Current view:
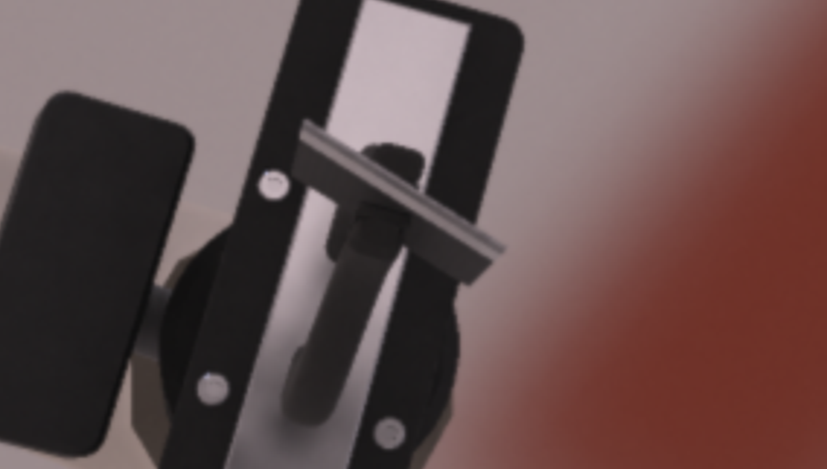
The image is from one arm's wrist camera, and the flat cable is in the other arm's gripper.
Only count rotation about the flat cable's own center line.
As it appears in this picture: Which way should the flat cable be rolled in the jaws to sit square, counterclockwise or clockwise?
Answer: counterclockwise

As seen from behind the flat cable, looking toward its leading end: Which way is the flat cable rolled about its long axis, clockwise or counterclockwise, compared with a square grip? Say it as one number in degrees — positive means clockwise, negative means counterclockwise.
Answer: -17
